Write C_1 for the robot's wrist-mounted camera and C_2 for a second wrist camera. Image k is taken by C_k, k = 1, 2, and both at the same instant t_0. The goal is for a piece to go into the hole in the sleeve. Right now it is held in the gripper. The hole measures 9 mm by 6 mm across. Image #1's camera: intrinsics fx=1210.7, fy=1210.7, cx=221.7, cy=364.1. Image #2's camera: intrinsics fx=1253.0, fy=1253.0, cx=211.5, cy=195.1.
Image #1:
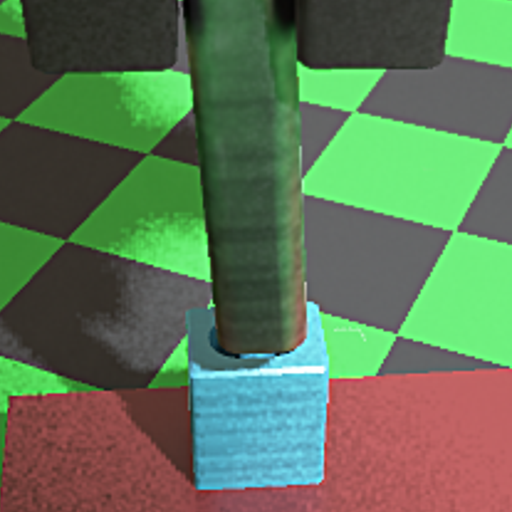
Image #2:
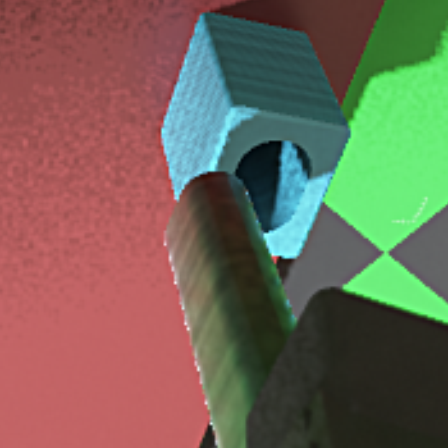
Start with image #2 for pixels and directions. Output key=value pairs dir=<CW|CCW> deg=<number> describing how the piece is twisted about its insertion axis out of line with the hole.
dir=CW deg=4.0

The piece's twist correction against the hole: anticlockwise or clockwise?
The twist correction is anticlockwise.

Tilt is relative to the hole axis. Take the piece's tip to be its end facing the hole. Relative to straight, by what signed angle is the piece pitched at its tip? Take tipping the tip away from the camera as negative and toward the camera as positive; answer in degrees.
-2.9°

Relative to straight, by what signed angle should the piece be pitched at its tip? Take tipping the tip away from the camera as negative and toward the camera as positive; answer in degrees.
+2.9°

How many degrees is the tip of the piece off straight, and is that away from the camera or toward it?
2.9°, away from the camera

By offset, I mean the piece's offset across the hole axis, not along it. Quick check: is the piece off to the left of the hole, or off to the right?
It's off to the left.

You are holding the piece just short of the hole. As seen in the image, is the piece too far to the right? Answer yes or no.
No

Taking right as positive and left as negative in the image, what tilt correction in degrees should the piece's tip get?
1.9°

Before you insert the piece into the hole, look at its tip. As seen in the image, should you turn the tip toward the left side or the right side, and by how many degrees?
The right side, 1.9 degrees

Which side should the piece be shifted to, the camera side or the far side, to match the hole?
The far side, 3.0 mm.

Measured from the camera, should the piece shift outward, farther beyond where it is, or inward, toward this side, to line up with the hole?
Outward

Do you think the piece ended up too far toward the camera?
Yes
